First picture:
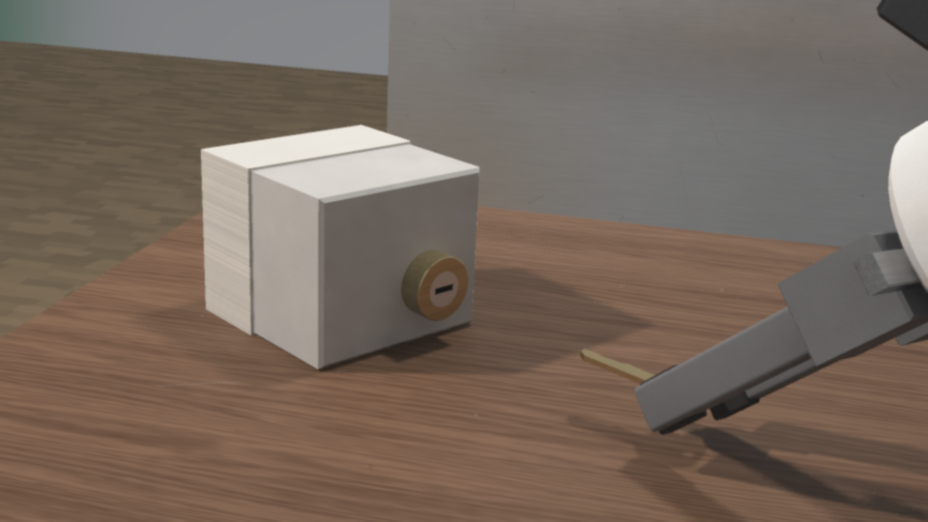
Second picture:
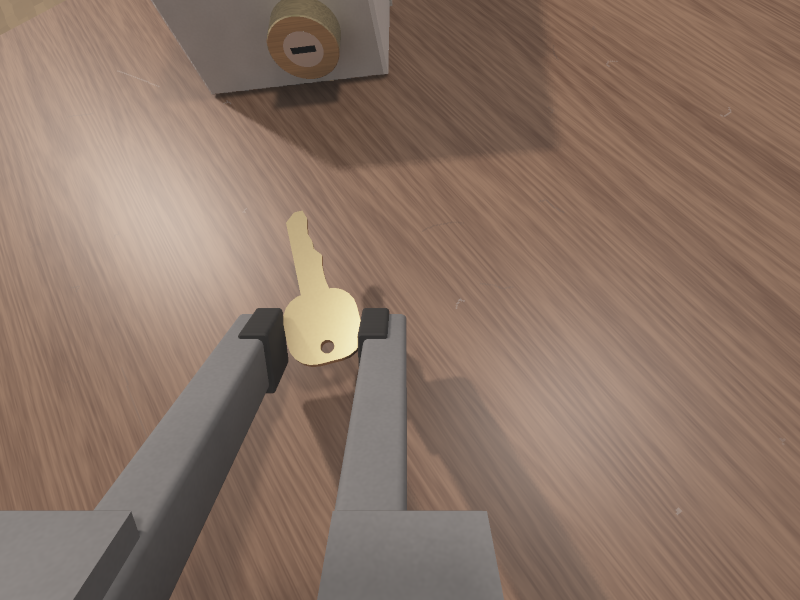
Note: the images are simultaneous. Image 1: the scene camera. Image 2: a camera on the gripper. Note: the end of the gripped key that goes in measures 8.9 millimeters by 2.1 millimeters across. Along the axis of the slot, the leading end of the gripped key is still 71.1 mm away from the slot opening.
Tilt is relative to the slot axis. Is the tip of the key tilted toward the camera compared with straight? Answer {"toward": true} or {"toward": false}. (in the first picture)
{"toward": true}

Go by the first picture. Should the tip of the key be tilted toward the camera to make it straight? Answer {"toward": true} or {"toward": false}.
{"toward": false}

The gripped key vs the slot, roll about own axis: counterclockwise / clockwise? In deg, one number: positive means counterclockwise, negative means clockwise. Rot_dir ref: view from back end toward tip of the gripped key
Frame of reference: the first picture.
-8

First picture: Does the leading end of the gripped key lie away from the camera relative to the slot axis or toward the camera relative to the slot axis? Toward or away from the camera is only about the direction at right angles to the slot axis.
away

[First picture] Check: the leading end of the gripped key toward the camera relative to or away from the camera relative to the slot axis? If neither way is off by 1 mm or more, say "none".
away

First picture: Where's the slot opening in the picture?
[444, 289]

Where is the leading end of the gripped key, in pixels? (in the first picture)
[582, 352]

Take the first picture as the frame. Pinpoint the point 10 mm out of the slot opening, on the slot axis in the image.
[460, 296]

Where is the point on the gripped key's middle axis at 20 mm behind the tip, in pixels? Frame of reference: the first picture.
[631, 372]

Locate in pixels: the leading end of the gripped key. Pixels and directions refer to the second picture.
[298, 213]

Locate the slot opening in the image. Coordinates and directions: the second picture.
[303, 49]

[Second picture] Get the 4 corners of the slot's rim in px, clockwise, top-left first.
[290, 48], [314, 45], [316, 51], [292, 54]

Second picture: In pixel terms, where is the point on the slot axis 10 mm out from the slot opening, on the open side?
[301, 68]

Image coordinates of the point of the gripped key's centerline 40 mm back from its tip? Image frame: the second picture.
[324, 330]

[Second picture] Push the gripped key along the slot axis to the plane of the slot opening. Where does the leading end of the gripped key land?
[316, 55]

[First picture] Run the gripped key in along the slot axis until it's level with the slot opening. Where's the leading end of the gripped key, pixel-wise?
[451, 294]
